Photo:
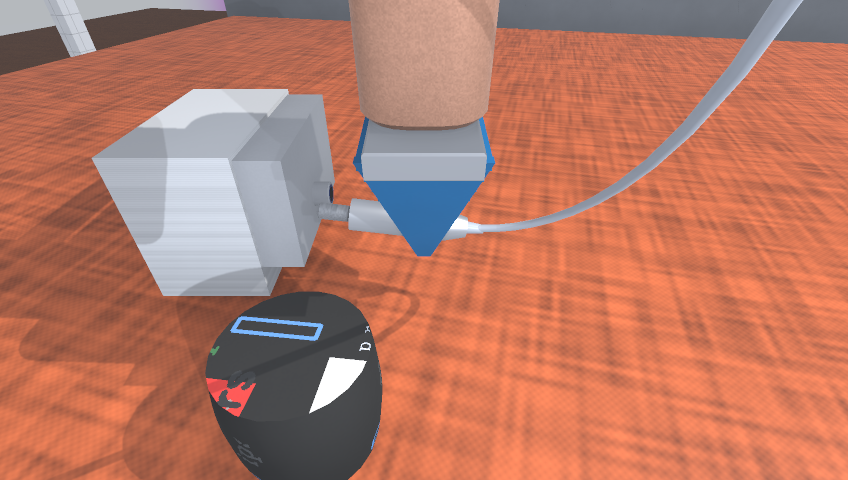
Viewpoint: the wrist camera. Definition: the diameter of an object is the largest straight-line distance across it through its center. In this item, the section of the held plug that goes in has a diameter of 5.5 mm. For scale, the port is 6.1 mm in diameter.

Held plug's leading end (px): [317, 210]
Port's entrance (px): [331, 193]
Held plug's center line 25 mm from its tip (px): [392, 218]
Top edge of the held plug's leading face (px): [318, 204]
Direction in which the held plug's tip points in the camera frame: [-0.99, -0.11, -0.08]
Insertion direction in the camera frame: [-1.00, 0.00, 0.00]
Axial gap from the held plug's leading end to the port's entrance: 3 mm
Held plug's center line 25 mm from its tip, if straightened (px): [392, 210]
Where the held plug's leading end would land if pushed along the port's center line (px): [308, 210]

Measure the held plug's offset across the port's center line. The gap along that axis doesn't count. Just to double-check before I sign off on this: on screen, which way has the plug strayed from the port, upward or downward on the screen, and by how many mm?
Downward, 6 mm

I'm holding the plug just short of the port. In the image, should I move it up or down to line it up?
up

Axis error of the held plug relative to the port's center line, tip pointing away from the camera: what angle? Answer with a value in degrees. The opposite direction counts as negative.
-4

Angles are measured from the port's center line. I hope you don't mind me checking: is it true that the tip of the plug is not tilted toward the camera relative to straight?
No

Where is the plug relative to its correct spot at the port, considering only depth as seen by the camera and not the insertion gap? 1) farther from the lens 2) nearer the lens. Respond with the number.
2
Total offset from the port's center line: 35 mm
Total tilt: 8 degrees
